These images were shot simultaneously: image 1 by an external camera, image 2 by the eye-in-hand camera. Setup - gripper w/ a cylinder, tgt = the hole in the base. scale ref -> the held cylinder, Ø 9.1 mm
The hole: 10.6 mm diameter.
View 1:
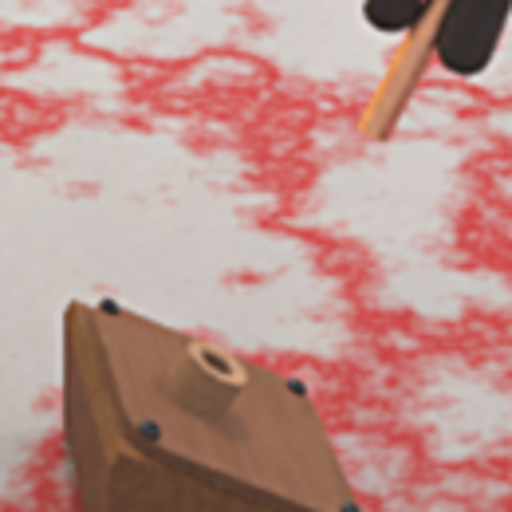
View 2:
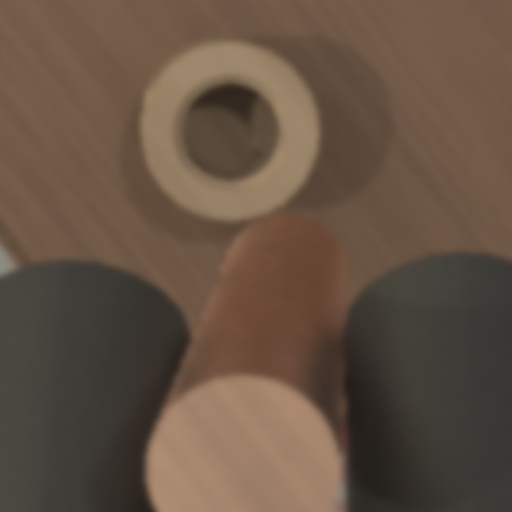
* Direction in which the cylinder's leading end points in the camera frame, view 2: [0.02, -0.21, 0.98]
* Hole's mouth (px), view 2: (231, 133)
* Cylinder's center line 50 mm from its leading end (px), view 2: (253, 423)
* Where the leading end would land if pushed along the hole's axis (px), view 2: (232, 165)
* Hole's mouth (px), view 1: (218, 362)
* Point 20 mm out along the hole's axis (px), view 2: (241, 150)

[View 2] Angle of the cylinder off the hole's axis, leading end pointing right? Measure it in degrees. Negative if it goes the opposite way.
6

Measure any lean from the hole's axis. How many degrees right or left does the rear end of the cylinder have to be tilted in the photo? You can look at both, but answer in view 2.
6° right.
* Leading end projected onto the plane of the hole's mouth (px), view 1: (214, 364)

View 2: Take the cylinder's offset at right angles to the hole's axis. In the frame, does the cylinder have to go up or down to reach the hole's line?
It has to go up in the frame.
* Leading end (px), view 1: (372, 133)
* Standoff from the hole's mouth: 80 mm
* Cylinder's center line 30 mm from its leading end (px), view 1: (425, 34)
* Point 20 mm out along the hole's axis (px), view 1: (256, 306)
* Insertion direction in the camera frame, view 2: [-0.09, -0.21, 0.97]
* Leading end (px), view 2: (286, 274)
